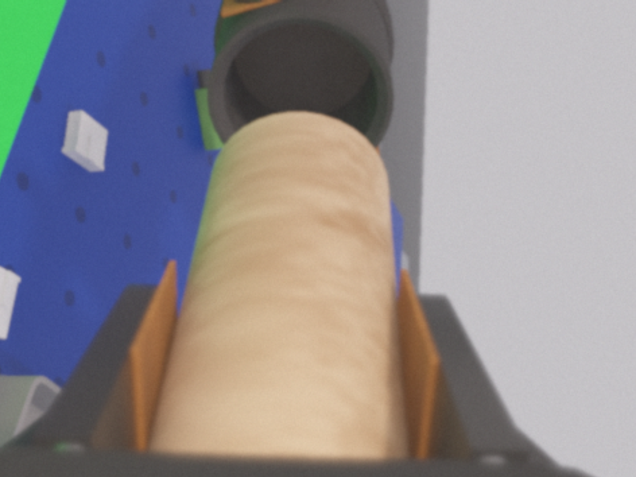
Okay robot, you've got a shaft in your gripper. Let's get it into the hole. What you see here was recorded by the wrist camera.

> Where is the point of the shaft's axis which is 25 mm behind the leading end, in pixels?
(292, 277)
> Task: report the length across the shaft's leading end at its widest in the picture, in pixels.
153
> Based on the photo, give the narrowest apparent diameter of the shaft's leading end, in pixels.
129
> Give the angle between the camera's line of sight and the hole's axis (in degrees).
29
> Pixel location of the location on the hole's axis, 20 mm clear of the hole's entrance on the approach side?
(296, 157)
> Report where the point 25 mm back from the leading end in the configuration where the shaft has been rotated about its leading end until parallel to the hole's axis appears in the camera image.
(294, 280)
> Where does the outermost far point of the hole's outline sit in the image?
(296, 170)
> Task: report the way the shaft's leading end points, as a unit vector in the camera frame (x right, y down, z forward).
[0.04, -0.69, 0.72]
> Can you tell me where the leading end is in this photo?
(299, 187)
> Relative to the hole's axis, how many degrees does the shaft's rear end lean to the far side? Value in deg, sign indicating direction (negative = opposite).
-1
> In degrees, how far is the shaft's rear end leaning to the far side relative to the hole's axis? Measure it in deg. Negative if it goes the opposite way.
-1
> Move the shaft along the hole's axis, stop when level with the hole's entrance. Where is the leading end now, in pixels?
(304, 102)
